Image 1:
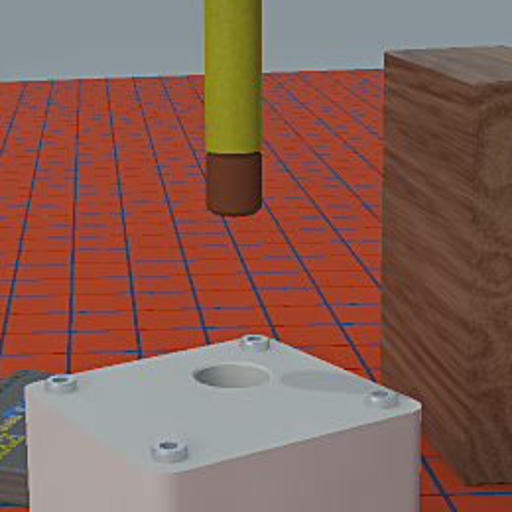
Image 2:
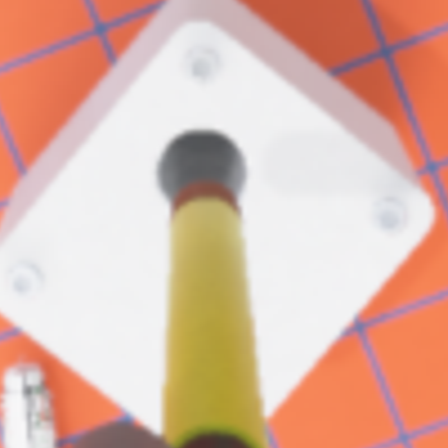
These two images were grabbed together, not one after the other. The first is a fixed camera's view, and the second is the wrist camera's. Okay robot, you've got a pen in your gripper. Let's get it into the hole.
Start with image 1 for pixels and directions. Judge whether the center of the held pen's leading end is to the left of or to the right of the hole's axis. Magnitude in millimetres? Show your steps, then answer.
Leading end at [234, 212], hole at [232, 374]
Gap along the axis ≈ 27.9 mm
Pushed straight in, it lands at [235, 372]
Its miss has a component of 3.4 px to the right
Scale that way ≈ 5.96 px/mm
Offset = 3.4 / 5.96 = 0.6 mm
=> right, 0.6 mm
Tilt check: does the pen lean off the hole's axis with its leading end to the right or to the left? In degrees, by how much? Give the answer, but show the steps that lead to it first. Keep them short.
Leading end at [234, 212]
30 mm back along its center line: [232, 30]
If it were straight, that would be at [232, 30]
The difference has a component of 0.8 px to the right
At about 6.28 px/mm, that's 0.8 / 6.28 = 0.1 mm
Its back end leans asin(0.1 / 30) = 0° that way
=> 0°
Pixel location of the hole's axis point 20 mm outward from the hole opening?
[231, 259]
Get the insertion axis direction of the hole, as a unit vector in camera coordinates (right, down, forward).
[0.04, 0.98, 0.21]
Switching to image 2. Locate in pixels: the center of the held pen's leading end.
[205, 214]
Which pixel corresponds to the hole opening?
[202, 172]
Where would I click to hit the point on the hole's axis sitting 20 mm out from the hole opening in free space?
[202, 206]
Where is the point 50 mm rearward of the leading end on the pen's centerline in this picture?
[210, 332]
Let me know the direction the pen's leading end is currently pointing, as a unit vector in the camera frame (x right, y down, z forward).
[0.00, -0.16, 0.99]
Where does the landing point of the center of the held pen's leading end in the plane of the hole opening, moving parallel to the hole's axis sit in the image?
[204, 166]
